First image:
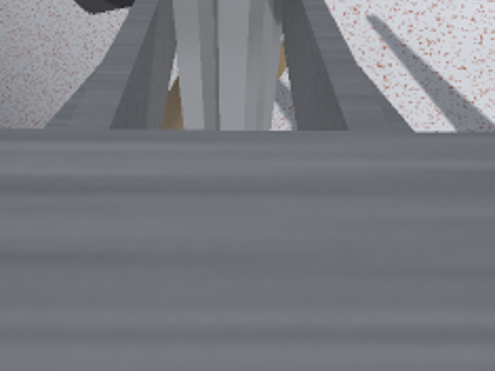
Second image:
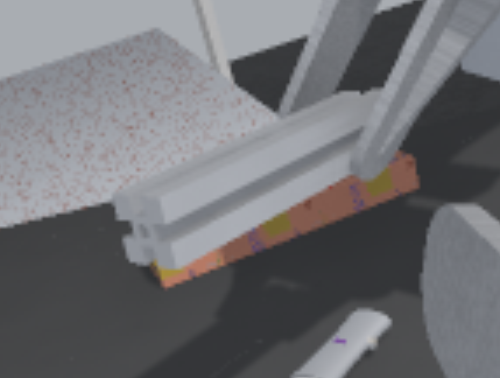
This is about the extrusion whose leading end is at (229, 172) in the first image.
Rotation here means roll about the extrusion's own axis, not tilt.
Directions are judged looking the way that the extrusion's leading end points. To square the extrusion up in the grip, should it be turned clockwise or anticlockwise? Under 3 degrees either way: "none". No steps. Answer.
anticlockwise
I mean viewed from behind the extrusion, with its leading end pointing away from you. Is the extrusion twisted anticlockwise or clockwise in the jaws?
clockwise
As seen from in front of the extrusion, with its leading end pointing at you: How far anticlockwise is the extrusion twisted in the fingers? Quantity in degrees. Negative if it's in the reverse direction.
29.7
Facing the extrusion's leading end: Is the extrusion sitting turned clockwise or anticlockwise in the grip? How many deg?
anticlockwise, 29.7 degrees
